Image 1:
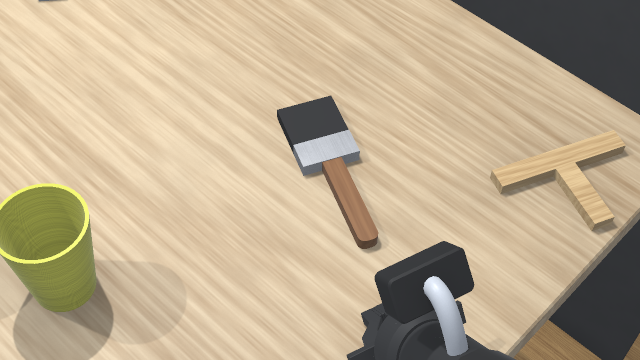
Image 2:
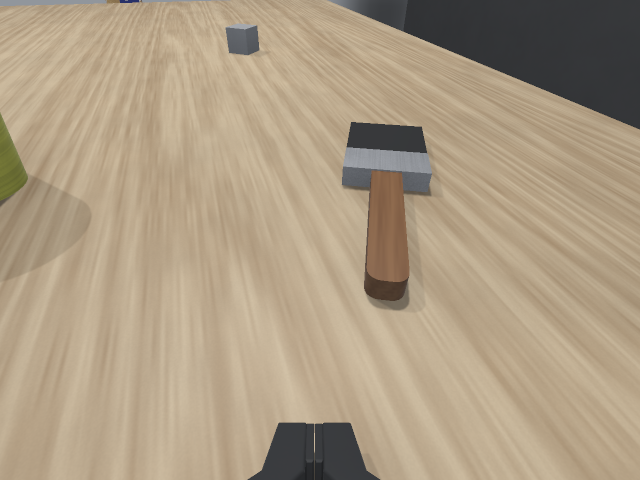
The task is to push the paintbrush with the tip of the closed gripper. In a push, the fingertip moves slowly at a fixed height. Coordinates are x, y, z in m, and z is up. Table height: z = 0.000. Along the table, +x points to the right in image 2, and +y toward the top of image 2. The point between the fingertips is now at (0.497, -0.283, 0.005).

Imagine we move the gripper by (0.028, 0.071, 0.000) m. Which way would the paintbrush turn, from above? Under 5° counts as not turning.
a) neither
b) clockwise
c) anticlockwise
a

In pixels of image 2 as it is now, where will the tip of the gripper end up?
(377, 268)
